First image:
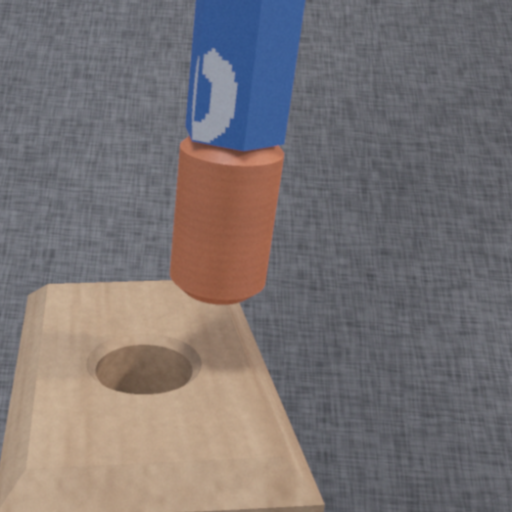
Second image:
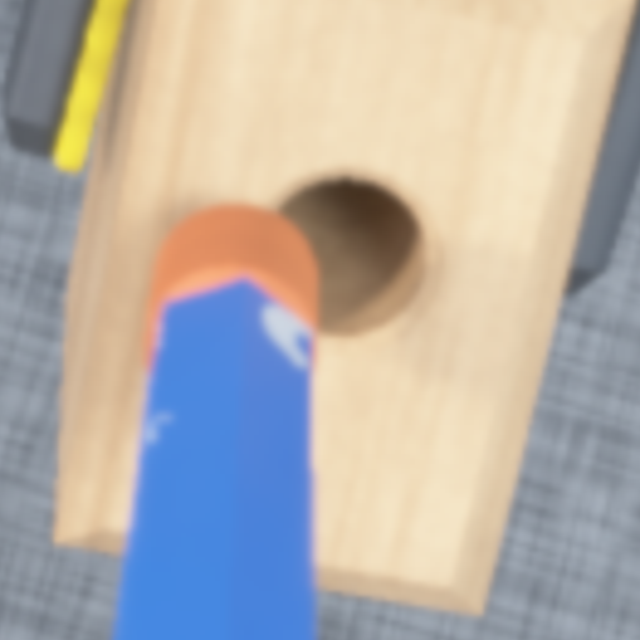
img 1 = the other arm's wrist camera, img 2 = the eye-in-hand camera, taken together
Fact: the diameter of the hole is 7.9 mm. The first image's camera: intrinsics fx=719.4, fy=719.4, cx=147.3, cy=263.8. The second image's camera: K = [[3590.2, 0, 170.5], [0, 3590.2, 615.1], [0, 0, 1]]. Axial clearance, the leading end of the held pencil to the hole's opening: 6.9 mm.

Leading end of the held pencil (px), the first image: (216, 288)
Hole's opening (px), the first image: (144, 361)
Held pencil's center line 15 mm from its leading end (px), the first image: (238, 92)
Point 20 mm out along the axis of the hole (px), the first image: (144, 116)
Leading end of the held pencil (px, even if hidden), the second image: (235, 275)
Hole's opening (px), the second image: (343, 262)
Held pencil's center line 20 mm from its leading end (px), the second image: (225, 420)
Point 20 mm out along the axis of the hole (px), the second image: (368, 423)
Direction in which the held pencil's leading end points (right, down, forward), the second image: [0.04, -0.37, 0.93]
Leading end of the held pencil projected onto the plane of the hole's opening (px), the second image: (232, 225)
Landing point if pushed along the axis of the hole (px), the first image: (212, 364)
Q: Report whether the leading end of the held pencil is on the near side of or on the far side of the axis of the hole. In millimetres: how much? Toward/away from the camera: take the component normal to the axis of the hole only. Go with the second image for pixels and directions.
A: 2.5 mm to the near side
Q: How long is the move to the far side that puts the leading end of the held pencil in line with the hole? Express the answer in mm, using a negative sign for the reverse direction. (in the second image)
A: 2.5
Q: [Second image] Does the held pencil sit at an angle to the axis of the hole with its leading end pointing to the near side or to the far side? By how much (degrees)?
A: 3° to the far side
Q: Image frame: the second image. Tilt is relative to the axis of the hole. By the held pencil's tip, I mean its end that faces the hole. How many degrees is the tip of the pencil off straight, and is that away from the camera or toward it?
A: 3°, away from the camera
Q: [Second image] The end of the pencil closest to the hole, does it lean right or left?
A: It leans right.
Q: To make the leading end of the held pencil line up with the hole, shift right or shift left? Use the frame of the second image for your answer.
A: Right
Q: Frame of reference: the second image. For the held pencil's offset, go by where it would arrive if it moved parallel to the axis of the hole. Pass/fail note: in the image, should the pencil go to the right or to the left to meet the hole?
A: To the right
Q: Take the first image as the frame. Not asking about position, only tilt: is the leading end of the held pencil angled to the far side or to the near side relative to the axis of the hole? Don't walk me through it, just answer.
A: Far side
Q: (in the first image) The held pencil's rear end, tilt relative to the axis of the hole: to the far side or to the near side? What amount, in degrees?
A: 2° to the near side
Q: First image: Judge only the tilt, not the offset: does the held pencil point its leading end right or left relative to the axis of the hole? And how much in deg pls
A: 3° left
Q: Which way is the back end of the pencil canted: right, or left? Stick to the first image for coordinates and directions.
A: It's canted right.
